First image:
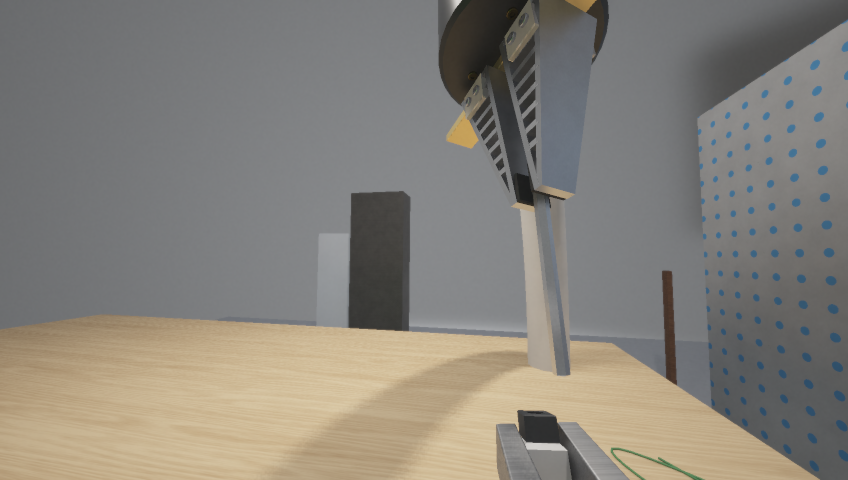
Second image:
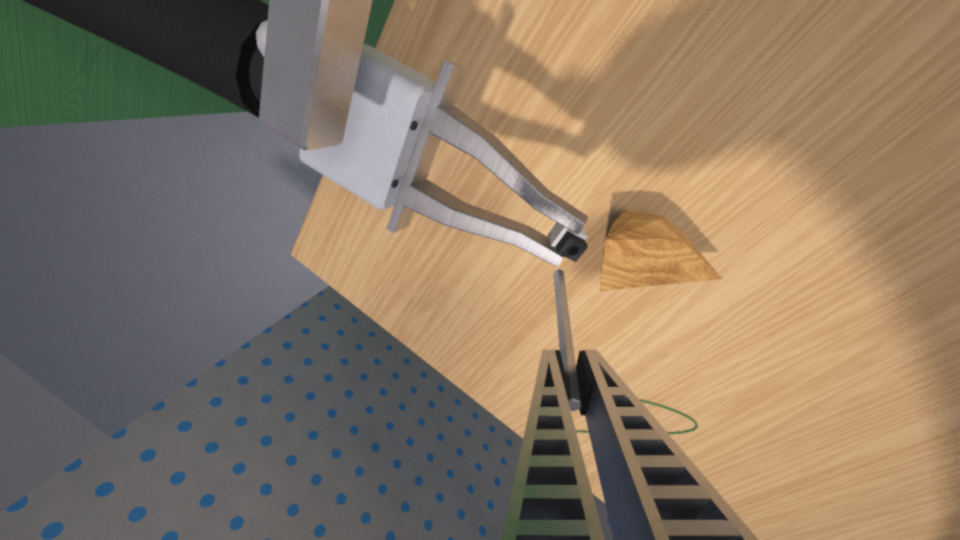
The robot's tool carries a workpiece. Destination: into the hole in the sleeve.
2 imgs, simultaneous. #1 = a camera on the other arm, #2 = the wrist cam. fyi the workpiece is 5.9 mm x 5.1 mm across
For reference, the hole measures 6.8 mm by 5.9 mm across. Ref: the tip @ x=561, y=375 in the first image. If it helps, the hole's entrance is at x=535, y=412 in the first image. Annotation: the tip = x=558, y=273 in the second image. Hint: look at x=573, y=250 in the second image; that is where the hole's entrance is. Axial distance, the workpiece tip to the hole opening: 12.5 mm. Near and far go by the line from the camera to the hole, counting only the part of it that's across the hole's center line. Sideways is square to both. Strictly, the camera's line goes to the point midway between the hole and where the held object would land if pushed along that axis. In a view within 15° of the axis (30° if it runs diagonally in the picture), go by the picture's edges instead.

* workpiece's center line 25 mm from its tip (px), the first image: x=553, y=303
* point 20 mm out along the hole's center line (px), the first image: x=528, y=353
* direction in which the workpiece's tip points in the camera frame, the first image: [0.01, 0.97, -0.25]
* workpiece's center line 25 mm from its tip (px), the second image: x=561, y=301
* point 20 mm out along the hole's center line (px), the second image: x=581, y=272
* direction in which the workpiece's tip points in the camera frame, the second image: [0.13, -0.49, 0.86]
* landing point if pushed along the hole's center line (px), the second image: x=554, y=260
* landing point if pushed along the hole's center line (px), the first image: x=567, y=415
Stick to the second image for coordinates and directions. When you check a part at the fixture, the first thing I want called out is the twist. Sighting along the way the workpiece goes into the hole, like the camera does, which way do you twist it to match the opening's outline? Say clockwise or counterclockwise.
clockwise
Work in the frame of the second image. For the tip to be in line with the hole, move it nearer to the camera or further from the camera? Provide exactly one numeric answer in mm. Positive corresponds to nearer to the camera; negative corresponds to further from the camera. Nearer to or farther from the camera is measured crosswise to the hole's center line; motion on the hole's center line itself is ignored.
2
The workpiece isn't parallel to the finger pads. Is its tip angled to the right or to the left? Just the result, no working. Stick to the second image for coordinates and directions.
right
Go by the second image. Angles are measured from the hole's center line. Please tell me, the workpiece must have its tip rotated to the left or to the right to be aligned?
To the left.
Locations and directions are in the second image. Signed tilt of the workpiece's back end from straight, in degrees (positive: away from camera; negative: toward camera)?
-7°
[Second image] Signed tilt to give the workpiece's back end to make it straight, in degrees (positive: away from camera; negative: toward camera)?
+7°
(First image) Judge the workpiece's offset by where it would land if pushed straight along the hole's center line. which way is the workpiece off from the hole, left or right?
right
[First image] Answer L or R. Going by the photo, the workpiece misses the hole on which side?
R
